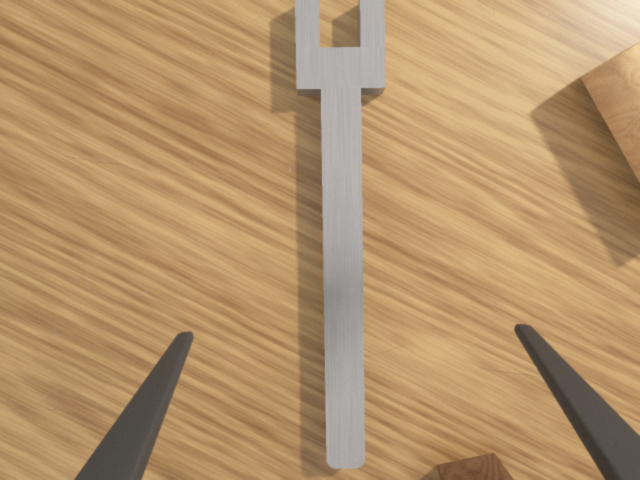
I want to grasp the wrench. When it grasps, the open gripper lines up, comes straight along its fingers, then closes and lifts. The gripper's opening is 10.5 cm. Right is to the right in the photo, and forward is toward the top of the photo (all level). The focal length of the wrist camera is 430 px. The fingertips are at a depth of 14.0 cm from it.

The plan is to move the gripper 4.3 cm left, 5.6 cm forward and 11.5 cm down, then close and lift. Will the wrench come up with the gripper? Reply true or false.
false
